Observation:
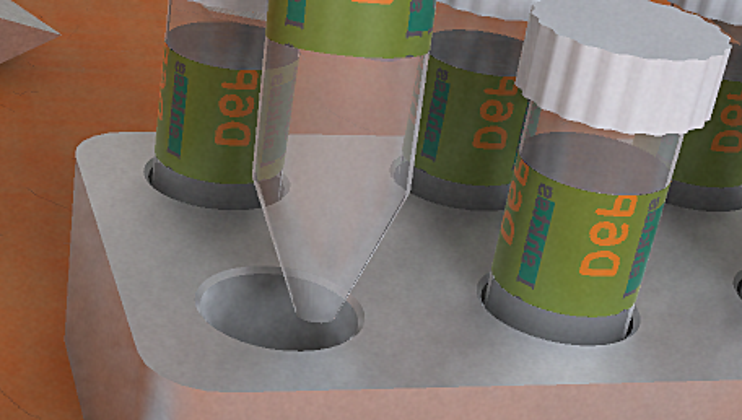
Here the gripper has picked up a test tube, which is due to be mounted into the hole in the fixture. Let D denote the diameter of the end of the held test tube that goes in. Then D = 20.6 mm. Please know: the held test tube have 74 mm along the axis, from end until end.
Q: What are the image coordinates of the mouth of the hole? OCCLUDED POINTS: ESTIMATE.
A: [279, 306]
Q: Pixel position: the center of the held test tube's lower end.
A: [315, 316]
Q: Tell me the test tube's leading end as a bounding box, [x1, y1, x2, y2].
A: [296, 309, 334, 322]
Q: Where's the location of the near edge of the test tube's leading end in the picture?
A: [314, 322]
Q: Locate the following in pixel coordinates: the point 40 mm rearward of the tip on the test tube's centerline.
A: [350, 14]
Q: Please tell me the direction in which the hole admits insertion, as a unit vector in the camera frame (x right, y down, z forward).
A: [-0.10, 0.84, 0.53]
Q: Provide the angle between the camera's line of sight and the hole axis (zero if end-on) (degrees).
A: 61 degrees
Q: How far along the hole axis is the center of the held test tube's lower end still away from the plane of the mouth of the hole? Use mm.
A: 1.6 mm
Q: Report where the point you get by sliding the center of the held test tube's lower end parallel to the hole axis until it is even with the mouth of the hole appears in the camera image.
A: [313, 325]
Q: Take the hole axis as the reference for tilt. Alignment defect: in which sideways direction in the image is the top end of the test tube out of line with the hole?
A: Left
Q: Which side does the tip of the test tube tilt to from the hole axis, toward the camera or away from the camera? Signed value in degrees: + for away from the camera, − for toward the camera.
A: -10
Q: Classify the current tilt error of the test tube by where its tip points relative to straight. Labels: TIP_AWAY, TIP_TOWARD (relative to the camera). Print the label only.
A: TIP_TOWARD
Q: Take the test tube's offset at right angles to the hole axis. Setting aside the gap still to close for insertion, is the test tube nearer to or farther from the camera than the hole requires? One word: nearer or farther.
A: nearer
